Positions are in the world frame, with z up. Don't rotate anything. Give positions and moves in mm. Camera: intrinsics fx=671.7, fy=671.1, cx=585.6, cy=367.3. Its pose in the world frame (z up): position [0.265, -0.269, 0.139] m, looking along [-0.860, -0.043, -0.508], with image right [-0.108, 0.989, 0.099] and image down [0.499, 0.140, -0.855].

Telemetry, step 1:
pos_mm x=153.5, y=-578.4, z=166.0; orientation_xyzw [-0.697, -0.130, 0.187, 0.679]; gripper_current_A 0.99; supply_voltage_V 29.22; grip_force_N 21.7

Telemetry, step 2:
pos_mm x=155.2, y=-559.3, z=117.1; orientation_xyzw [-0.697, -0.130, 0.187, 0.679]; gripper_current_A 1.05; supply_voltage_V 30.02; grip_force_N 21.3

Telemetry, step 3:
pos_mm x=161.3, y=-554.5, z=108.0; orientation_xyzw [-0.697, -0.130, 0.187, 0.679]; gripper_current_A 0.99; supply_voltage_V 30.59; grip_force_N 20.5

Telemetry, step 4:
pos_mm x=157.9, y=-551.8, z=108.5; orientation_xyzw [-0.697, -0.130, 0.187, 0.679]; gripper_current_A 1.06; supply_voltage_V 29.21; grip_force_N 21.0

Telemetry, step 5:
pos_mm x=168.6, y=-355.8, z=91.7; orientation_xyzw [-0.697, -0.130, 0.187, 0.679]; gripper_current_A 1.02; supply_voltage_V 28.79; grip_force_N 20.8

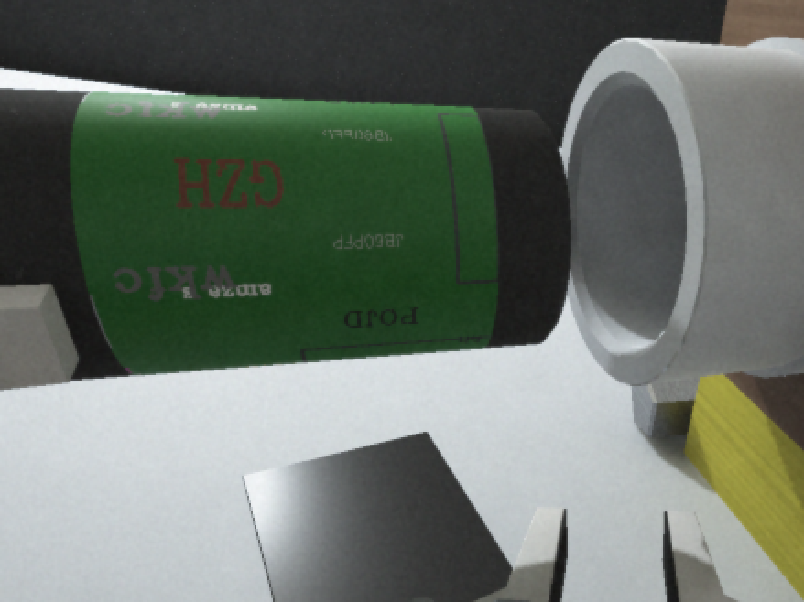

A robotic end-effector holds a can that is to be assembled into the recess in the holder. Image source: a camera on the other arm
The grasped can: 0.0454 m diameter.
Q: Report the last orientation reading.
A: [-0.697, -0.130, 0.187, 0.679]

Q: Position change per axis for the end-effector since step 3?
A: x=7.3, y=198.7, z=-16.3

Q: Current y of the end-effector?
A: -355.8 mm

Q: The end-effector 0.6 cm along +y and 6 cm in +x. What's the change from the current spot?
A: x=60.0, y=6.0, z=0.0
